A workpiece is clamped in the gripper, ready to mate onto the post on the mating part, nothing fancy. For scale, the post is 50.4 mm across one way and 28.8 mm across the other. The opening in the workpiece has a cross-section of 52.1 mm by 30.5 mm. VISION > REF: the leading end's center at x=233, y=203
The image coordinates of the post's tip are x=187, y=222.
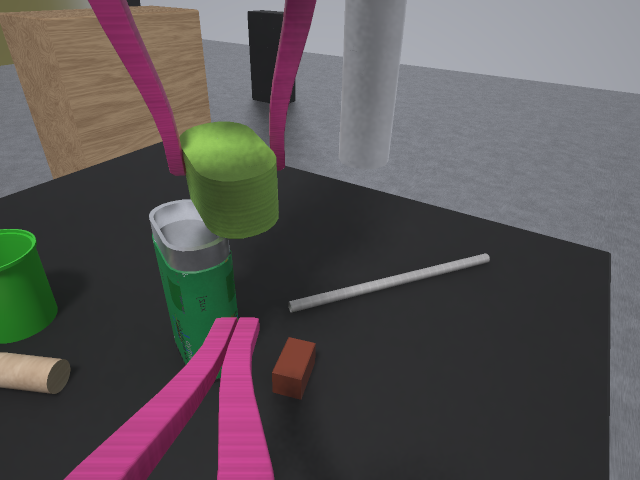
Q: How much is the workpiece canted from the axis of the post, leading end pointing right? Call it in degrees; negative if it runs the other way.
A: 2.1
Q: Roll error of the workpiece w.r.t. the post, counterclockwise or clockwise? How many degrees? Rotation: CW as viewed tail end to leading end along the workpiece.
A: Clockwise, 2.6°
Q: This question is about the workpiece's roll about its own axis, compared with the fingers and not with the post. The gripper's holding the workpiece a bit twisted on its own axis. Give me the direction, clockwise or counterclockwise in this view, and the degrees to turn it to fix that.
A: Clockwise, 21.1°
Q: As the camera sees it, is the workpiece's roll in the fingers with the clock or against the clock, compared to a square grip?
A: against the clock
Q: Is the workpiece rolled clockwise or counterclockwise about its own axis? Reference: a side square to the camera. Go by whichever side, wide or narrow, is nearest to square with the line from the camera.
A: Counterclockwise
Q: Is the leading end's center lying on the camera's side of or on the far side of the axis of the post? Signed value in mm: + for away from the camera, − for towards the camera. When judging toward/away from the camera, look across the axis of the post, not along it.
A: 7.5
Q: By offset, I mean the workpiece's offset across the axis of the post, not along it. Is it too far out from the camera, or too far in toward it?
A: Too far out from the camera, 7.5 mm.
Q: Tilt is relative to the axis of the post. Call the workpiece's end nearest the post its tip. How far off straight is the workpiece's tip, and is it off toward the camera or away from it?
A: 7.7°, away from the camera
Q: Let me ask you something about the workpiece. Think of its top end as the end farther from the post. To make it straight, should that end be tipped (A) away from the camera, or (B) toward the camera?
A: A
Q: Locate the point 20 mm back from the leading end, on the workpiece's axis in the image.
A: x=228, y=168
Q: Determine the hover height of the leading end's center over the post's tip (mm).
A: 3.9 mm
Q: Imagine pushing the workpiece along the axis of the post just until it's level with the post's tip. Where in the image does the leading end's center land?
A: x=233, y=210
